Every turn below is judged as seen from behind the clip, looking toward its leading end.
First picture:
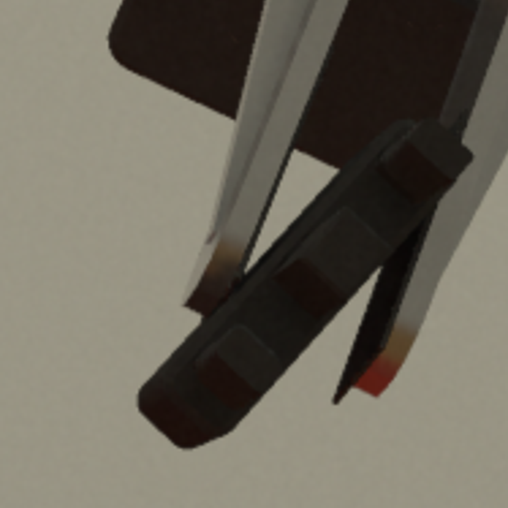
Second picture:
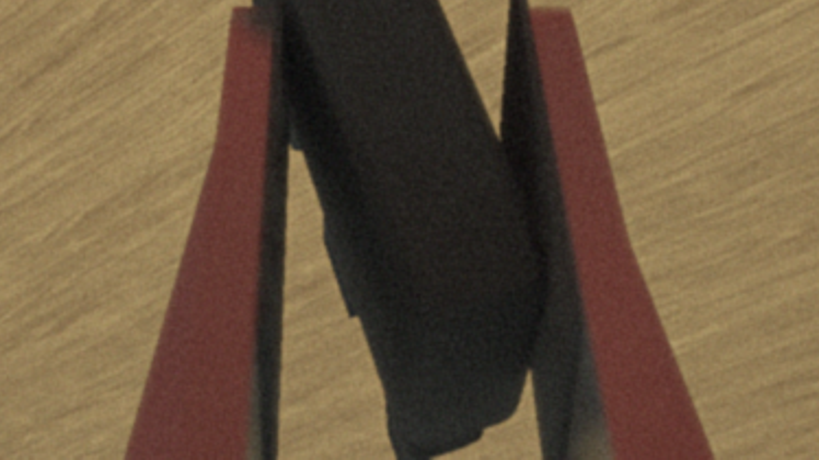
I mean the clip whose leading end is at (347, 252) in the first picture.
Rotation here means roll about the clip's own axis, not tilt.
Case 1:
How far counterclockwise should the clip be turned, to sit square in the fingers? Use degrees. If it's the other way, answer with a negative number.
-18
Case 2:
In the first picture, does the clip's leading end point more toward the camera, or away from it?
Toward
